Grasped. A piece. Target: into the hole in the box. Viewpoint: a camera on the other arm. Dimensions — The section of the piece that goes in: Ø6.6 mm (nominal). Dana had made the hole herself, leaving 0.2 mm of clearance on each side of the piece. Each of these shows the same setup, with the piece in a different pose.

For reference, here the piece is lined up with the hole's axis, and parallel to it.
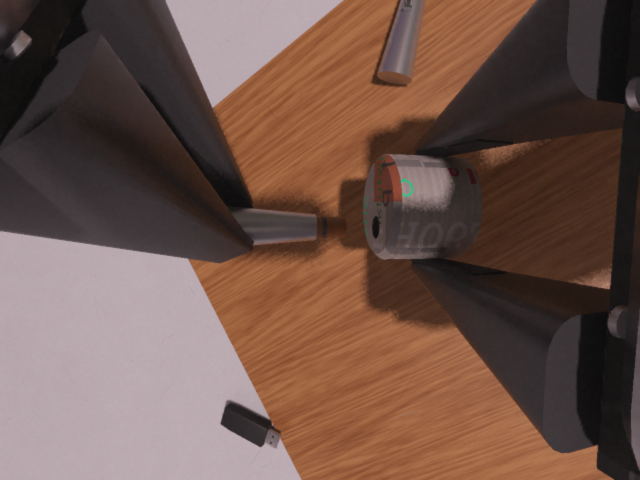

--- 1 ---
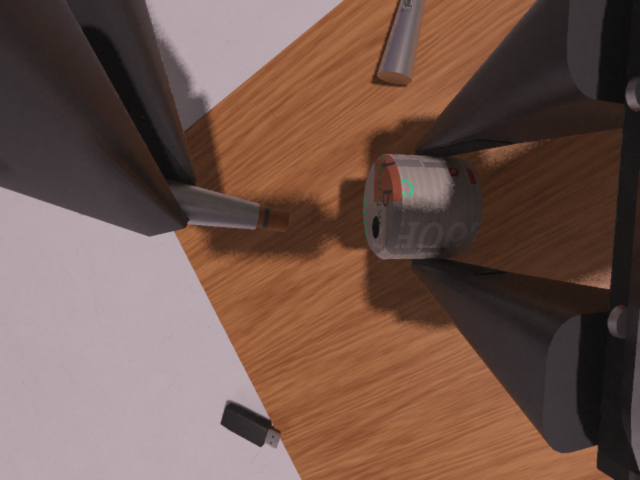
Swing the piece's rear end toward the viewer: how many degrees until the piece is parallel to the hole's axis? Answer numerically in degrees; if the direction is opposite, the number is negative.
-6
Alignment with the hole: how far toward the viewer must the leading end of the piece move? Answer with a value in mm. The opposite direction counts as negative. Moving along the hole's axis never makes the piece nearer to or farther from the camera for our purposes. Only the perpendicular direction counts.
1

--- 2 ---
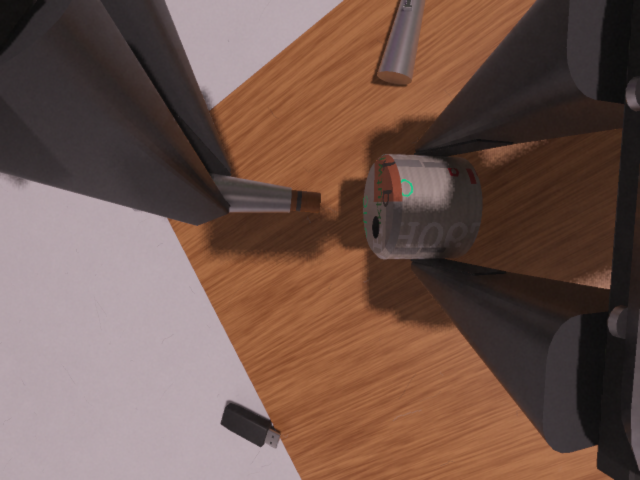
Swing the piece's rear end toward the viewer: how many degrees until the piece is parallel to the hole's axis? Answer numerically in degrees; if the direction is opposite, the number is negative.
3
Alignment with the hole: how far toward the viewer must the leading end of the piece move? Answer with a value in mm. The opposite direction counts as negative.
4

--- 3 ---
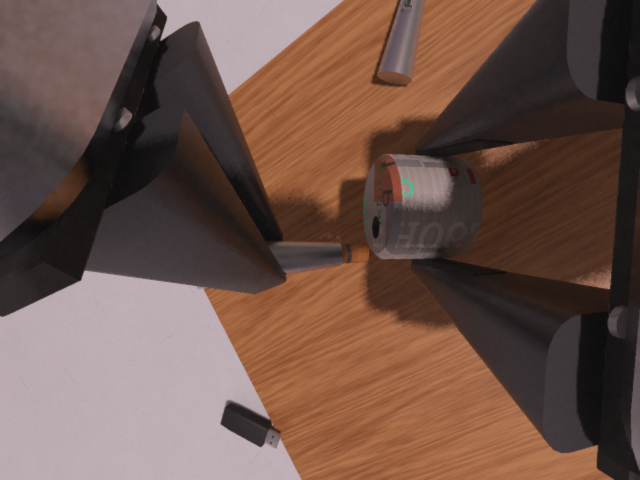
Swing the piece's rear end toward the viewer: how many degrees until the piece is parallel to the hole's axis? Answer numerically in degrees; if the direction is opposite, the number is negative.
-1
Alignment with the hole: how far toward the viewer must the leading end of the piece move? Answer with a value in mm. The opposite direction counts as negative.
9

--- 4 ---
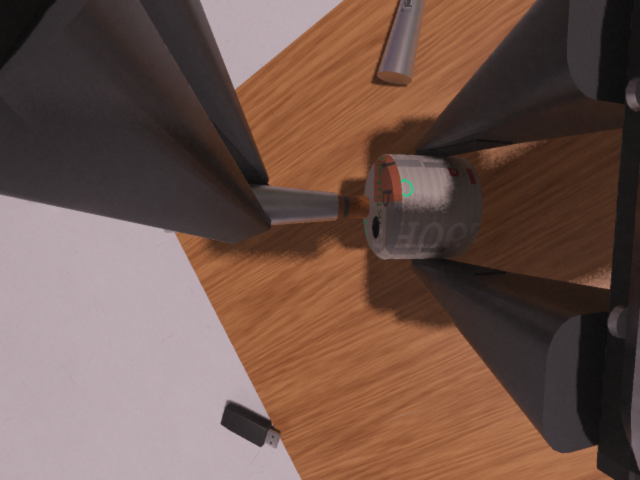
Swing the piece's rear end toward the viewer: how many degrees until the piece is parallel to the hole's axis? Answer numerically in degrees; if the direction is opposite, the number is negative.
0
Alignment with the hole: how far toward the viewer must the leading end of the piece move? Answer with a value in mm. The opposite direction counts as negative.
-9

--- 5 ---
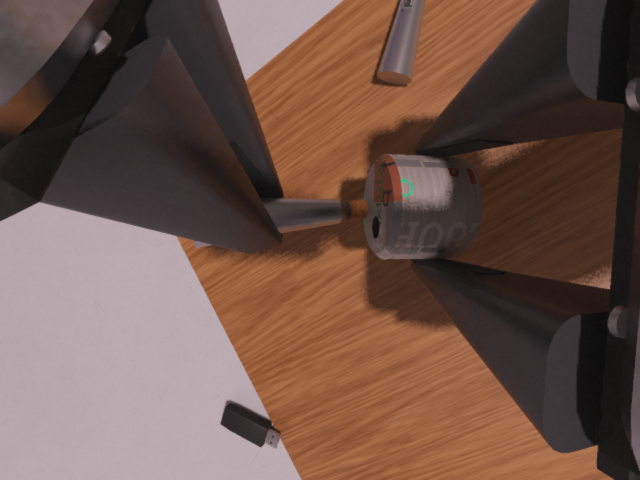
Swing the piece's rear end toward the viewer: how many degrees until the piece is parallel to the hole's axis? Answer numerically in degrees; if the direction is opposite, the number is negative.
-4
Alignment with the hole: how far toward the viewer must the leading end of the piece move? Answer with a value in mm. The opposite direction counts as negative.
9

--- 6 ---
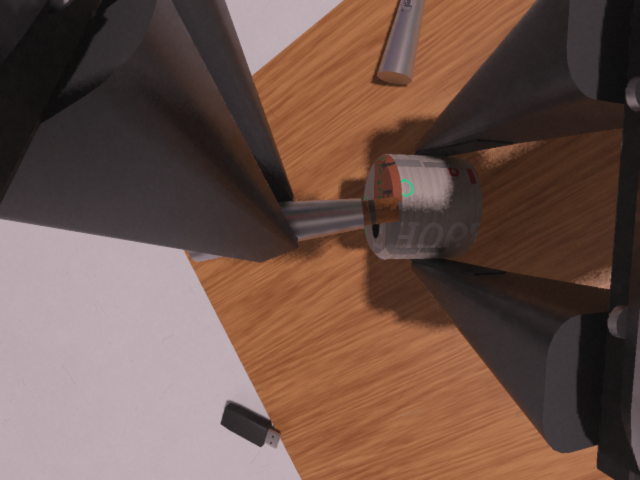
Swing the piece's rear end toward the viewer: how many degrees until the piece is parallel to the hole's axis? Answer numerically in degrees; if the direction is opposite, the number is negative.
15
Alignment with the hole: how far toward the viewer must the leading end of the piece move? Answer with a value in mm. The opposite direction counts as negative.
-21

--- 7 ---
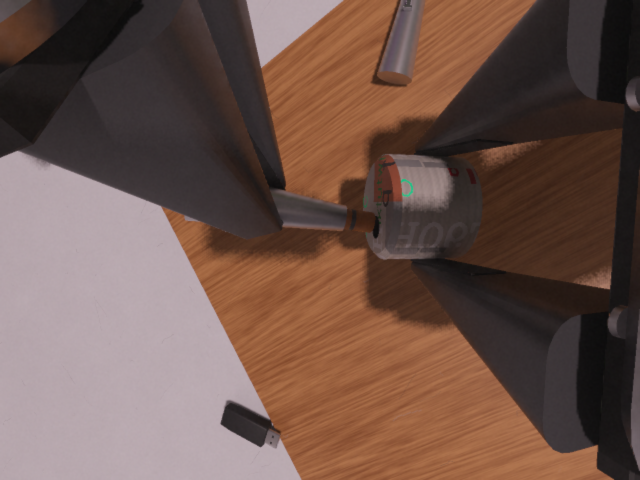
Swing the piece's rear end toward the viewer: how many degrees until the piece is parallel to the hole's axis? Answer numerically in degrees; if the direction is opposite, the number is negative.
0
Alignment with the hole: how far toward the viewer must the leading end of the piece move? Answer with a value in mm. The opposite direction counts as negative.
-1
